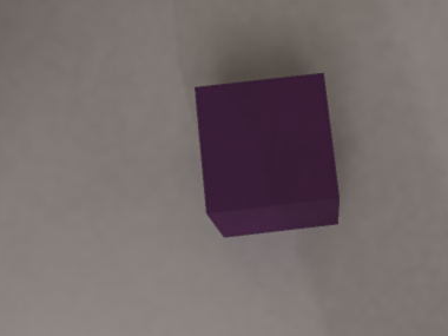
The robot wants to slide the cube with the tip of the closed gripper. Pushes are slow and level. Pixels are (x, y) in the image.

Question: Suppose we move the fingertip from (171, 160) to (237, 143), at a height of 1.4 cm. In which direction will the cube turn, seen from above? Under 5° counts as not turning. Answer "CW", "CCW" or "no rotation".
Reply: CW
